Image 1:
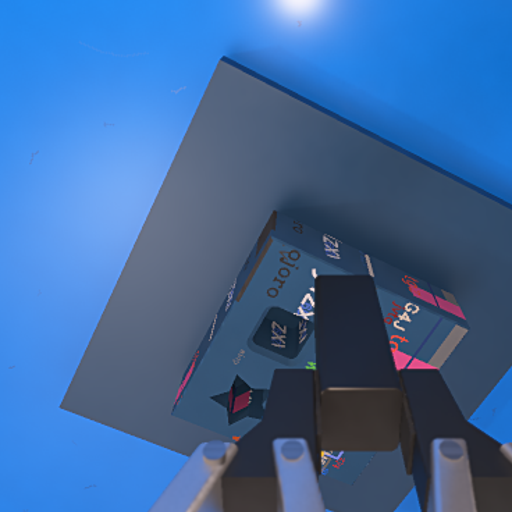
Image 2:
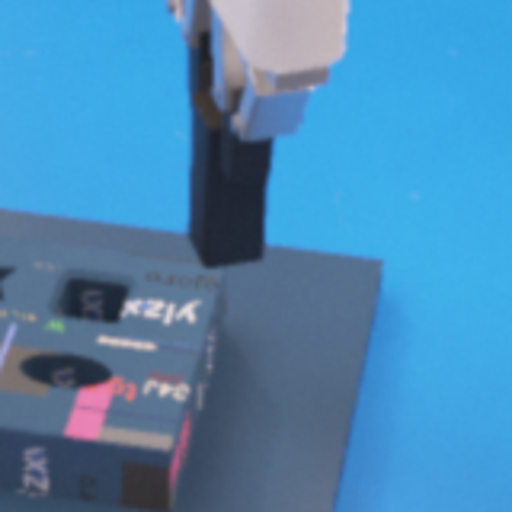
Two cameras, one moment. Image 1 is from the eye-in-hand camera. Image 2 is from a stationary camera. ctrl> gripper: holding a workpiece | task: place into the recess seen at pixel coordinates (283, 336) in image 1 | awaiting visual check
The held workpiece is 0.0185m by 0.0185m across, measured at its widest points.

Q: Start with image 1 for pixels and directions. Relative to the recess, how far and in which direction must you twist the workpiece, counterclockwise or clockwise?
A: Twist it 27° clockwise.

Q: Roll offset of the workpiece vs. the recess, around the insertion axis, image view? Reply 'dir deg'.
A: ccw 27

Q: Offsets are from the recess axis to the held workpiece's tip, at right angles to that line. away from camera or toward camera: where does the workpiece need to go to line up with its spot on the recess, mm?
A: away from camera, 33.4 mm

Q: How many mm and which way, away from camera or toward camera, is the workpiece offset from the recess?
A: 33.4 mm toward the camera.

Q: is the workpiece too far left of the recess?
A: no
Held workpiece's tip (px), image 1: [343, 299]
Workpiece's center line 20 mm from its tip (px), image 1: [349, 340]
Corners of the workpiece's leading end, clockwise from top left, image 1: [314, 274], [373, 274], [371, 324], [313, 324]
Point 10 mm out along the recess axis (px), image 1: [282, 353]
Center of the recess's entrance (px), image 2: [92, 295]
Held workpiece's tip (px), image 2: [225, 246]
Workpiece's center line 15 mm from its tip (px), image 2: [227, 204]
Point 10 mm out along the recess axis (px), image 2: [92, 269]
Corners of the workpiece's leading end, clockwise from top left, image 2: [185, 232], [246, 222], [266, 260], [204, 270]
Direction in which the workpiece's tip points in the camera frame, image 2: [-0.04, 0.78, 0.63]
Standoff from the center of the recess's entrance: 26.5 mm
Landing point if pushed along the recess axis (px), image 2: [222, 317]
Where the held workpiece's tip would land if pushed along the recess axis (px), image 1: [337, 258]

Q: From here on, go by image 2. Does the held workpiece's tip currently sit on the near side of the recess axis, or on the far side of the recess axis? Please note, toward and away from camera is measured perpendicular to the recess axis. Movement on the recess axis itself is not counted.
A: Near side

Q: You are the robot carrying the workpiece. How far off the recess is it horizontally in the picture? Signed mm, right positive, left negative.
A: +38.5 mm

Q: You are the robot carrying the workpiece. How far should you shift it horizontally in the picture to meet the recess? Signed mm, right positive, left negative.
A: -38.5 mm
